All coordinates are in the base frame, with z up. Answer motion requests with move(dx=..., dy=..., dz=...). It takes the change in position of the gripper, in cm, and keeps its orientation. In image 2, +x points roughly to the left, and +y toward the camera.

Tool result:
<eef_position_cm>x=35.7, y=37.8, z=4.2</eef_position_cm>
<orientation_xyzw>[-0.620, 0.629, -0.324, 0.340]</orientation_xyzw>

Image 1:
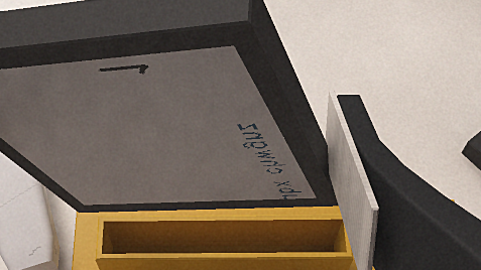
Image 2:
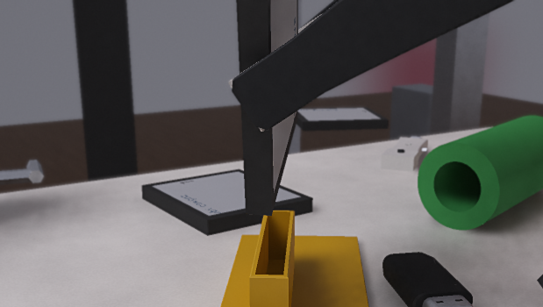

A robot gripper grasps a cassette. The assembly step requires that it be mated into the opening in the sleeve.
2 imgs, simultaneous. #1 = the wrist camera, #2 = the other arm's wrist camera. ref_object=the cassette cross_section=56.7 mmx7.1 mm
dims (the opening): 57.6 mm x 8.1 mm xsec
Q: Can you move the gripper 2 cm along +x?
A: move(dx=2.0, dy=0.0, dz=0.0)
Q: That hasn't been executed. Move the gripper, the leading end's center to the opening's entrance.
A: move(dx=0.0, dy=-0.4, dz=-2.7)
